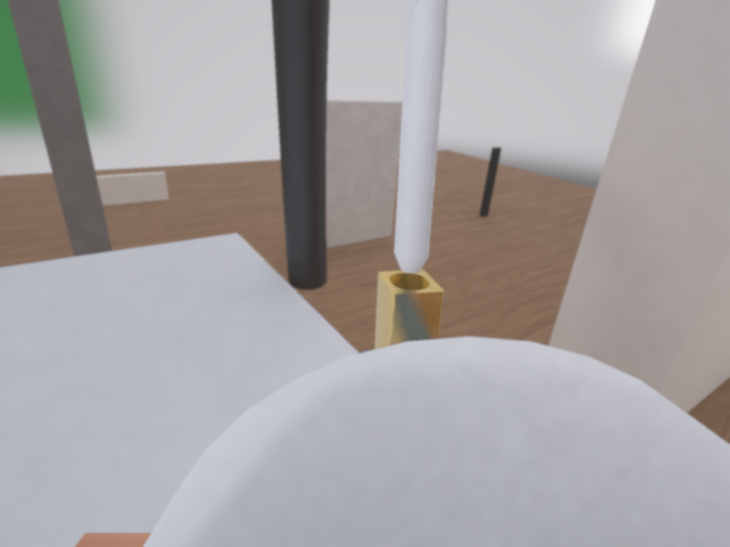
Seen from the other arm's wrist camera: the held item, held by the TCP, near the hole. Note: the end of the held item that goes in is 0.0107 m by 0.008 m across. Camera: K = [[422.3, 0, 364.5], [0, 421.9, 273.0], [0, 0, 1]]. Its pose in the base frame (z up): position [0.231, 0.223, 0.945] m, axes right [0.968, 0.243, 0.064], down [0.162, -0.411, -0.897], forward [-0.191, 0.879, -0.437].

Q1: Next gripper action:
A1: It's lined up and straight, so push it straight in.
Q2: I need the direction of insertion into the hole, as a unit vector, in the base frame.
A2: [0.06, -0.09, -0.99]
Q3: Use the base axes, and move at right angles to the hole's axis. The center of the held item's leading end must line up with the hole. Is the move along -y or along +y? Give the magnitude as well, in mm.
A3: 0.0 mm
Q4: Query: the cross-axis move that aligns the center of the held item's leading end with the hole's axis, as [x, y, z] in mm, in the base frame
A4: [0.0, 0.0, 0.0]
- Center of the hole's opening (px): (409, 281)
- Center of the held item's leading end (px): (410, 268)
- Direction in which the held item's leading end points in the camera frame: [-0.03, 0.94, 0.35]
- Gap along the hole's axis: 3.4 mm
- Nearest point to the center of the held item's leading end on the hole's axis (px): (410, 268)
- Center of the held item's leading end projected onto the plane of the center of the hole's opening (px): (409, 281)
